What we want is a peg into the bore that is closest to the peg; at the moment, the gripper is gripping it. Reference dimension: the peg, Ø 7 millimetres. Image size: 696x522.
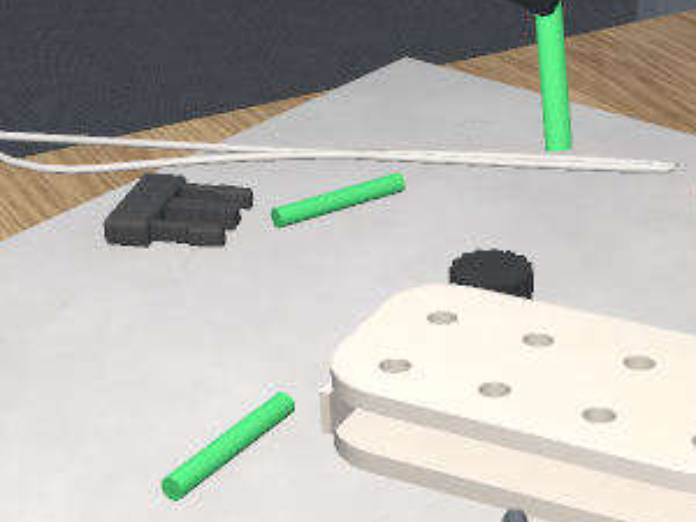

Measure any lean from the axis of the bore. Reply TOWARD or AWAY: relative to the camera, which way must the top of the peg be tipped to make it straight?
TOWARD
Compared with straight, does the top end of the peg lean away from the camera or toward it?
away
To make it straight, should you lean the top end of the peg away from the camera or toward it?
toward
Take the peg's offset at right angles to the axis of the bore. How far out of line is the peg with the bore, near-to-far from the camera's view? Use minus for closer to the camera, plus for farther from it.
+8.8 mm
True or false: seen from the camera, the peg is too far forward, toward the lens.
False
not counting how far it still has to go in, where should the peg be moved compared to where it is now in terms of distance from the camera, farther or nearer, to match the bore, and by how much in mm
nearer, 8.8 mm
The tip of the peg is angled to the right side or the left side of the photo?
It is angled to the right side.
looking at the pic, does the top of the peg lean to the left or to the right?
left
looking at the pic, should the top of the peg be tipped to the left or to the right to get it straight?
right
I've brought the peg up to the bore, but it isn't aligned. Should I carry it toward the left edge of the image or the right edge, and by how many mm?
The left edge, 4.1 mm
